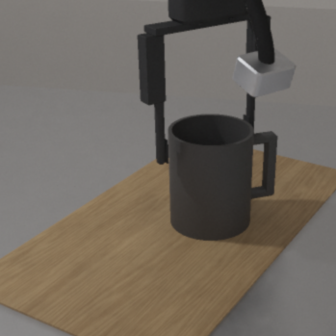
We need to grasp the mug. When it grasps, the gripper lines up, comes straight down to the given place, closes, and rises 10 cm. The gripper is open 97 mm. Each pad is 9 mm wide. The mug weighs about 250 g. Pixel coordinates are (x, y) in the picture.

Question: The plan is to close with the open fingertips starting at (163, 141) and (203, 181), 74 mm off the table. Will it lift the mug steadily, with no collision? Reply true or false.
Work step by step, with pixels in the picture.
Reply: Way in: clear.
The fingers overlap it by 27 mm from their tips.
They meet a corner or a slope.
That's too steep for friction to hold.
Answer: false
